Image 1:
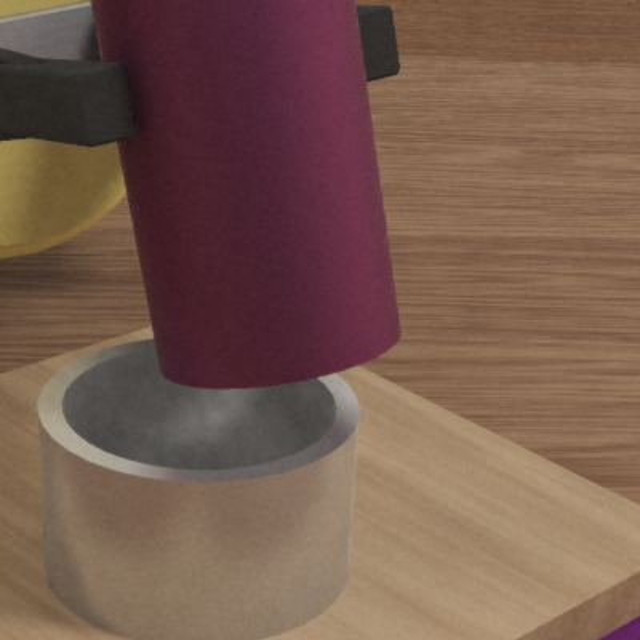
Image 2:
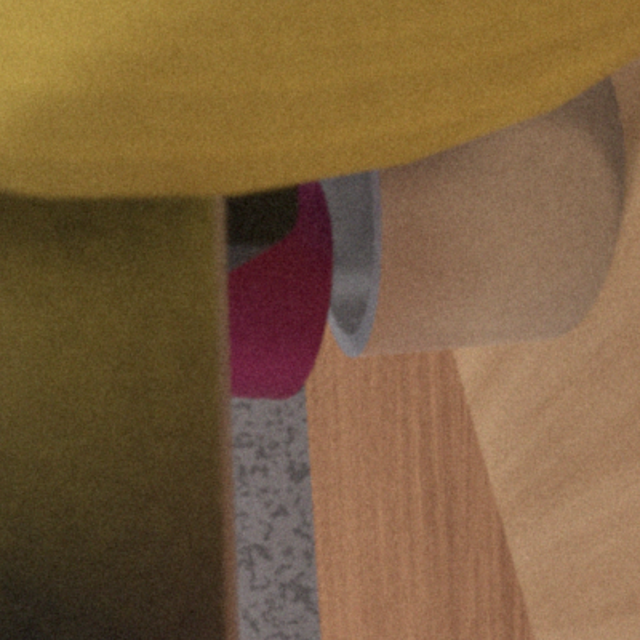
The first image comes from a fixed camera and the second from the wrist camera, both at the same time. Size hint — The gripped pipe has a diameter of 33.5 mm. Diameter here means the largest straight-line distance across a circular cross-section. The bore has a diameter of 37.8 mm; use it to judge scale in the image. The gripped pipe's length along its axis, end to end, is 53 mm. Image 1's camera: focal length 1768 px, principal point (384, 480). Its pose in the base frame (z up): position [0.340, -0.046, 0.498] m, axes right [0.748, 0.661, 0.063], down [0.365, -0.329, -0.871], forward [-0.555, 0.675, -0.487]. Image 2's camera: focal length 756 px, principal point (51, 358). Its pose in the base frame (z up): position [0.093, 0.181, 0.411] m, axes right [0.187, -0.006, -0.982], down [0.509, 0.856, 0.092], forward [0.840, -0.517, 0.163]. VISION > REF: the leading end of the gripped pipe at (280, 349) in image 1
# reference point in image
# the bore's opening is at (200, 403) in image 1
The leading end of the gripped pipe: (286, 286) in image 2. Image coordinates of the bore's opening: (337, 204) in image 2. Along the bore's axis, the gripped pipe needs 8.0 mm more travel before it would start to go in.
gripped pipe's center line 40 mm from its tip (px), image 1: (232, 54)
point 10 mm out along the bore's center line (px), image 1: (201, 337)
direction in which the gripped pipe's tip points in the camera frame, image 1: [0.14, 0.93, 0.35]
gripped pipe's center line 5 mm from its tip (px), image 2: (252, 284)
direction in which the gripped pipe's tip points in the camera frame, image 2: [1.00, 0.05, 0.04]
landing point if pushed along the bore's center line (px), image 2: (343, 280)
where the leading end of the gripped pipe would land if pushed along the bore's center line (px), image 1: (278, 401)
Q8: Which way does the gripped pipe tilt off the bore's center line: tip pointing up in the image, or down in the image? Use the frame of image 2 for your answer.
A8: down
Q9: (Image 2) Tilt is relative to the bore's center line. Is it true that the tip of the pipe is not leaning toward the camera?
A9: Yes
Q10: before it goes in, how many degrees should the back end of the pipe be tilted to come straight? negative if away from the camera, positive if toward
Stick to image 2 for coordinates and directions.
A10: -11°
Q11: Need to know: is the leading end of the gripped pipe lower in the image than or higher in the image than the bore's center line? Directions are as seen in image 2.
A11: lower
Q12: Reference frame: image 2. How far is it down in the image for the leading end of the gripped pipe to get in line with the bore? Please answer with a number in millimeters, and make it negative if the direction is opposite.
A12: -10.9
